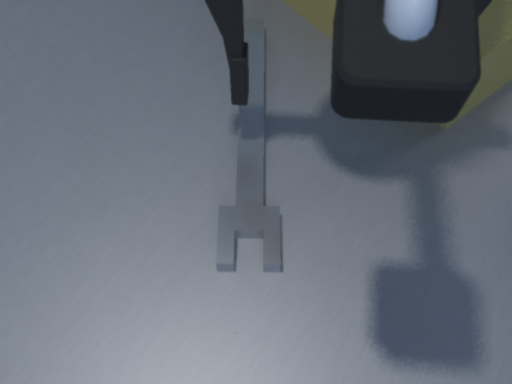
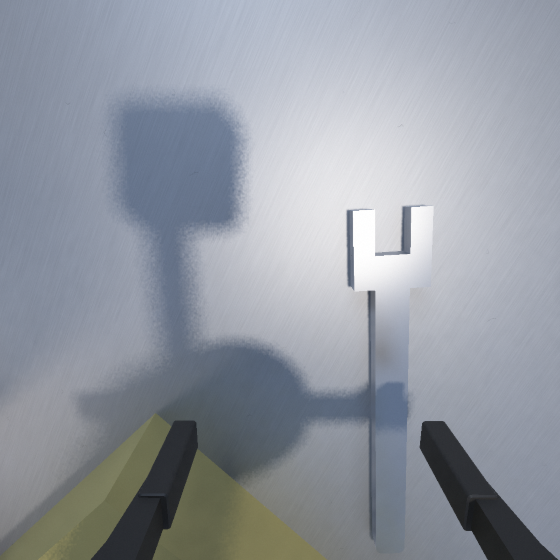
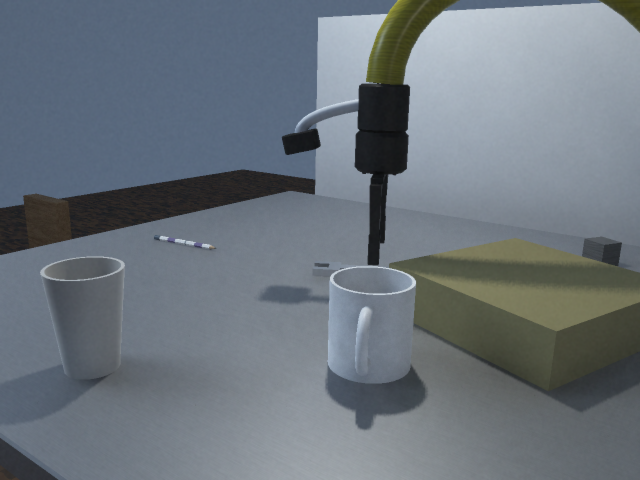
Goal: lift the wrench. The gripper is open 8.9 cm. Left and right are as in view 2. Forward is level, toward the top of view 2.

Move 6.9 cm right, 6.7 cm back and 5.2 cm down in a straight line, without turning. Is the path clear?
No.
